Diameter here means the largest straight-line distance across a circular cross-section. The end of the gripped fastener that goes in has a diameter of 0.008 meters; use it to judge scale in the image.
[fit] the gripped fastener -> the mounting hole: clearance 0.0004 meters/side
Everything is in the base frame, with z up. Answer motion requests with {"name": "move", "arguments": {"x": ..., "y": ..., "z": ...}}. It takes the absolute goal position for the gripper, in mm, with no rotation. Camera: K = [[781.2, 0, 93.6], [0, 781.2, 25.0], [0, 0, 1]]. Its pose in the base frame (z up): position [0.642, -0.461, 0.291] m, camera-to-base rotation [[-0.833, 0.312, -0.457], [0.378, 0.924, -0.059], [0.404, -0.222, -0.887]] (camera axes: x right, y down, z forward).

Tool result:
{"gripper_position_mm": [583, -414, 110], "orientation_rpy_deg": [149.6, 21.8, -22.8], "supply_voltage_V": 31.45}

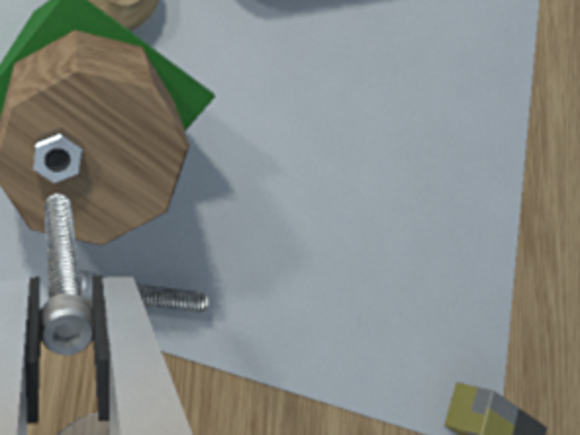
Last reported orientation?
[149.6, 21.8, -22.8]

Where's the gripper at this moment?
[583, -414, 110]
